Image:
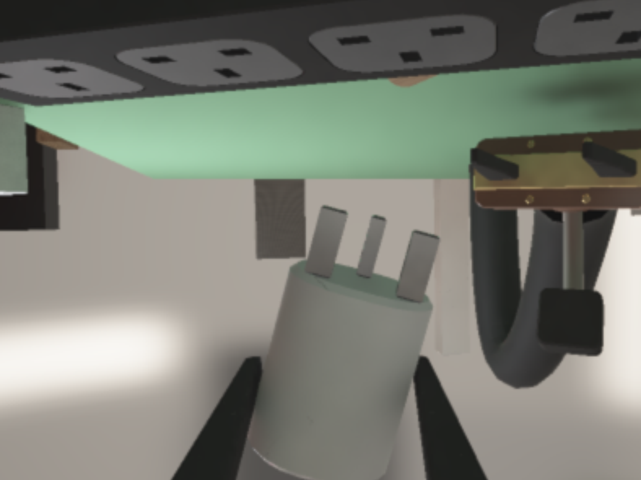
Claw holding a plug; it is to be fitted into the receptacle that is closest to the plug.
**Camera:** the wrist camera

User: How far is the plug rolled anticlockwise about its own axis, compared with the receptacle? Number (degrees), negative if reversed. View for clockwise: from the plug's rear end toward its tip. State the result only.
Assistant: -14

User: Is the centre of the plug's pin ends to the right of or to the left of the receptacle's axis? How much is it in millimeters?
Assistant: 7 mm left

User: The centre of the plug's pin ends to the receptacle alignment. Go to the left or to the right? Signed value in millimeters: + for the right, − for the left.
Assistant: 7

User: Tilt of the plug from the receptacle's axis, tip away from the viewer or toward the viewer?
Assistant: Toward

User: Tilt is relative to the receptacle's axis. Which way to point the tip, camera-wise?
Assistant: Away from the camera.

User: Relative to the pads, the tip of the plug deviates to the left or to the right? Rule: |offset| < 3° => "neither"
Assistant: Right

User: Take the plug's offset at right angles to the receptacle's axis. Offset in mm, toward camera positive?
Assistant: 2 mm

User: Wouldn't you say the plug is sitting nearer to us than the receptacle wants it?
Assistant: Yes

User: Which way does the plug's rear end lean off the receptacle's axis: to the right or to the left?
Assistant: Left

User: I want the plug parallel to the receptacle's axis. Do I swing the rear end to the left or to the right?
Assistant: Right

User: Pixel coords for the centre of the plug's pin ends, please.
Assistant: [380, 218]

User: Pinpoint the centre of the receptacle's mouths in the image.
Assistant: [406, 48]

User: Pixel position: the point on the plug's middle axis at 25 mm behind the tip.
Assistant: [354, 313]

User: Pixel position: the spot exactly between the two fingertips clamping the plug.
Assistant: [337, 365]

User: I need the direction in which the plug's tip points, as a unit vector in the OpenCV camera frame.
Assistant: [0.26, -0.96, -0.10]

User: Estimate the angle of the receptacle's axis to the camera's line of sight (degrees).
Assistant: 73

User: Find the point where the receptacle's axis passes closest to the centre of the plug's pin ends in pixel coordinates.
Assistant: [408, 217]

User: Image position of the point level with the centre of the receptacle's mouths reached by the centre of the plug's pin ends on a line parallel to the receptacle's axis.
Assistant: [377, 46]
